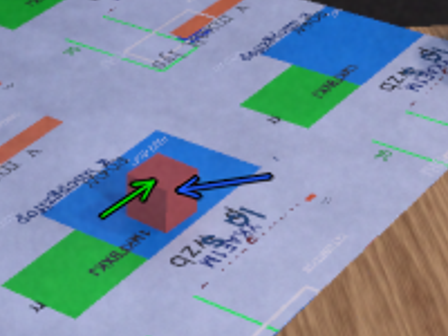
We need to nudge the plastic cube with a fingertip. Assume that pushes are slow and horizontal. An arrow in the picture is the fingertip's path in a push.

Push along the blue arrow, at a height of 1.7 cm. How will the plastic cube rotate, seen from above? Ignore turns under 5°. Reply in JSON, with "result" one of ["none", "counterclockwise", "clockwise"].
{"result": "clockwise"}
